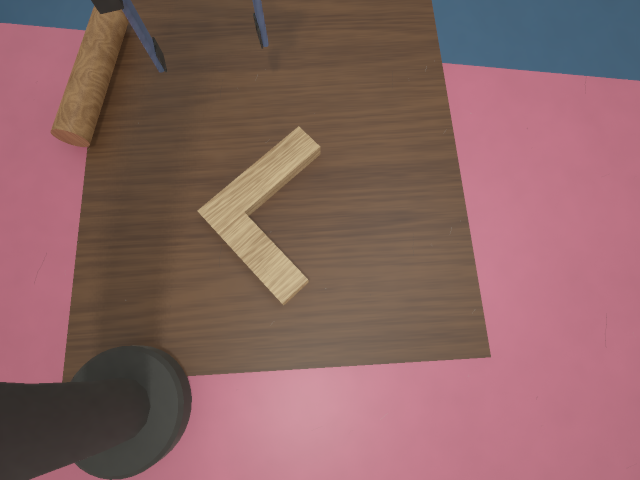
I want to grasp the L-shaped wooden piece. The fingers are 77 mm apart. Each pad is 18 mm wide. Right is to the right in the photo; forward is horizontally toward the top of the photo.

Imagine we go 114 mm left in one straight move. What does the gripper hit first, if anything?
Nothing
